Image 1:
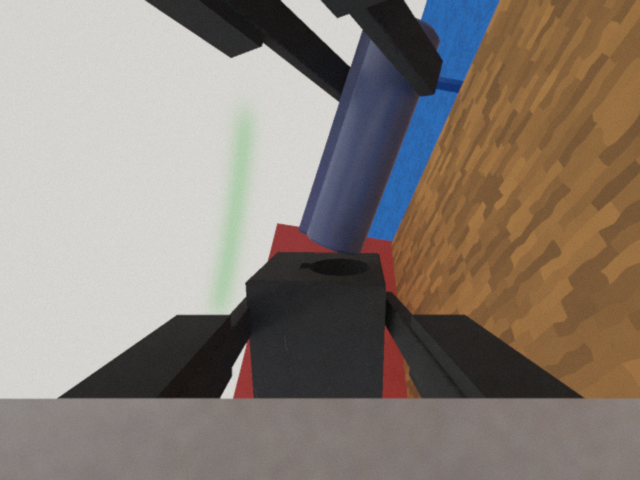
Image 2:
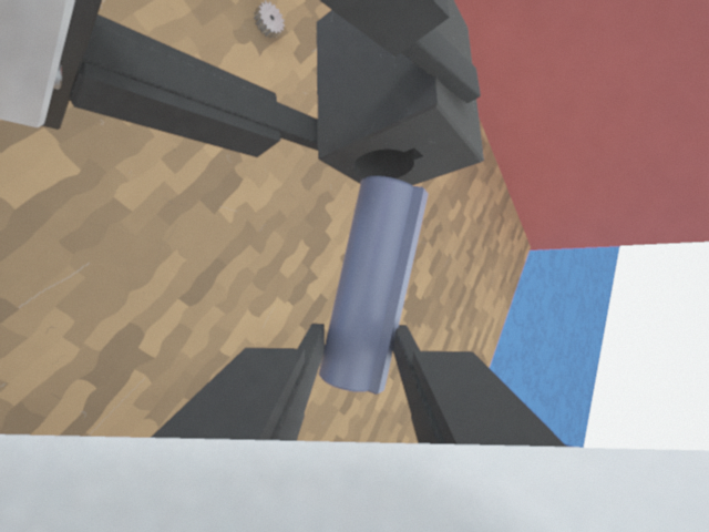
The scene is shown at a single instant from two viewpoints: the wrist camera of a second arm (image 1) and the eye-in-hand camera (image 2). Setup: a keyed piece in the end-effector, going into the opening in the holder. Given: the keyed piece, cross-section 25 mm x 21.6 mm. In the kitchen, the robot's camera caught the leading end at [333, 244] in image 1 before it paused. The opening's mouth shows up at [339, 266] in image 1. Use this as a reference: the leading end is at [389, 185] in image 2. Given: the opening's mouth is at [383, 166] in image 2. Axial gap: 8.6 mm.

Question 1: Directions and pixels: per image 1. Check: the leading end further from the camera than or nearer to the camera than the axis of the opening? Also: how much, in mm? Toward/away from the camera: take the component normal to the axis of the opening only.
further, 0.1 mm
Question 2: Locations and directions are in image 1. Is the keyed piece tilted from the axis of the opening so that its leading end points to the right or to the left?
left
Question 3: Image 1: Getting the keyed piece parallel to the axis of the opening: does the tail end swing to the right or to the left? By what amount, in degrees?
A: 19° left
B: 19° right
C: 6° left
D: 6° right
A
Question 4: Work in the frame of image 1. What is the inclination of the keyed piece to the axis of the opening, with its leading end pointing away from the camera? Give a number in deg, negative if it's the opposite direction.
0
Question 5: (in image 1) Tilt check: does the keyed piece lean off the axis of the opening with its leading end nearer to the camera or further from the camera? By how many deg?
0°
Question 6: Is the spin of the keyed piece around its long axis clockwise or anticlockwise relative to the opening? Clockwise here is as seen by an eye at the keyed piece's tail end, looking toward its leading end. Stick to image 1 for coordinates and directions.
clockwise
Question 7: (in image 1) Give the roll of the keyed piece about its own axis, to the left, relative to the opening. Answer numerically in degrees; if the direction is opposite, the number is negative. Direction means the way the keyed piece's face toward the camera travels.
12
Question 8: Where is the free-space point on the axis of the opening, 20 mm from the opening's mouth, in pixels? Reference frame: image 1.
[339, 214]
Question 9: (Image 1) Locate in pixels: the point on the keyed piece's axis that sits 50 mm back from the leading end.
[380, 109]
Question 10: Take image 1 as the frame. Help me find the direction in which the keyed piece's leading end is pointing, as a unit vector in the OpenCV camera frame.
[-0.32, 0.92, 0.23]
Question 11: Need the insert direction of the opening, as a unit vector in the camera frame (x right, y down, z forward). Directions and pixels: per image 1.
[0.02, 0.97, 0.23]
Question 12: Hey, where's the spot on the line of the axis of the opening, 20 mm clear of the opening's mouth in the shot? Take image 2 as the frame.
[386, 215]
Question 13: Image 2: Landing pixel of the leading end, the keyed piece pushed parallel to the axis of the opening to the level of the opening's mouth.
[388, 164]
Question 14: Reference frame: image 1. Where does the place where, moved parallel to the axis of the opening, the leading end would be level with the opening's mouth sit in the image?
[333, 266]
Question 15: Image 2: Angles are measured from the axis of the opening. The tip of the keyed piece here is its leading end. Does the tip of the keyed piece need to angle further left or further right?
Further left
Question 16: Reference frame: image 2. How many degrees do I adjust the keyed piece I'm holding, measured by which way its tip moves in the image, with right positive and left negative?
-16°
